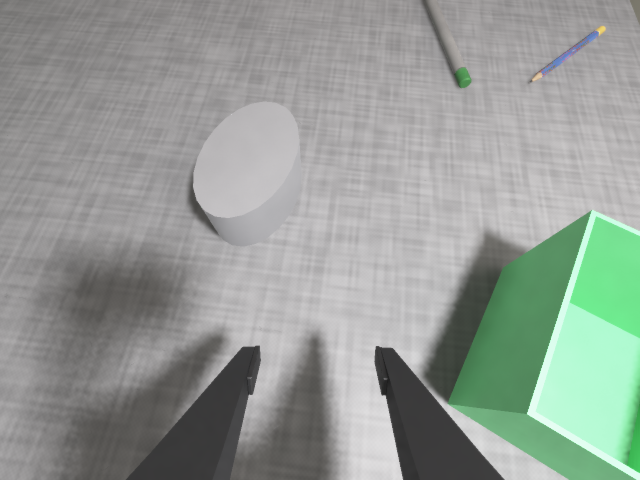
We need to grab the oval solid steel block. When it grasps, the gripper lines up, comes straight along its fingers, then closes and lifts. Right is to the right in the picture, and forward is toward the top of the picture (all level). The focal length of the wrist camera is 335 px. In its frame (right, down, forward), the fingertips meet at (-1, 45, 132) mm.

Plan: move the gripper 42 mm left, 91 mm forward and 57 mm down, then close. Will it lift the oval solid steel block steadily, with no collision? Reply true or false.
false

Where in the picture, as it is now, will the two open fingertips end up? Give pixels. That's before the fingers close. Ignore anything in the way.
(220, 215) and (288, 216)

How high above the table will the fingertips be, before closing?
26 mm

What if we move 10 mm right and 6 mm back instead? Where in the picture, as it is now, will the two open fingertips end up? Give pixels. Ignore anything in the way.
(284, 370) and (400, 370)

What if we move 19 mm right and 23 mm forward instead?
(309, 296) and (416, 297)

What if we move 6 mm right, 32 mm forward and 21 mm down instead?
(283, 287) and (375, 288)

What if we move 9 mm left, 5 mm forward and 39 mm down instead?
(255, 350) and (343, 350)

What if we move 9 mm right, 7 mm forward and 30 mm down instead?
(289, 343) and (382, 344)

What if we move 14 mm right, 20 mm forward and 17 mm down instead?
(300, 311) and (396, 312)

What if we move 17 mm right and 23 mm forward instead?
(305, 296) and (412, 297)

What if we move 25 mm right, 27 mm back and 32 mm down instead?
(323, 423) and (423, 423)
